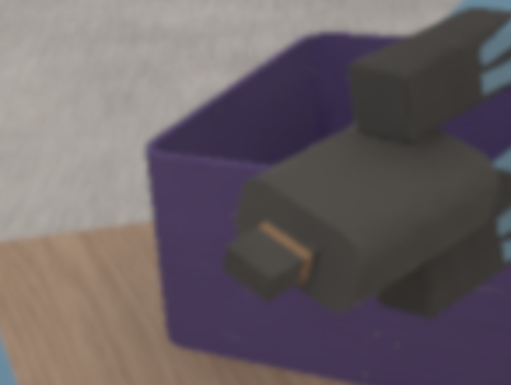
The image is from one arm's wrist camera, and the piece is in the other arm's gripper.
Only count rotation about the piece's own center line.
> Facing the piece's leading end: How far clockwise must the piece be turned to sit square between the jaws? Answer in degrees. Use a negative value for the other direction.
-21

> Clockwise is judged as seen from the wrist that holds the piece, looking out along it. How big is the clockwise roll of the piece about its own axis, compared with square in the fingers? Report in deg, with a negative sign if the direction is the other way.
-21

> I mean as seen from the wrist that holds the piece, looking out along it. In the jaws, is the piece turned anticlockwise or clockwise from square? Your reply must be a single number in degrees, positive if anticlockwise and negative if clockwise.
21
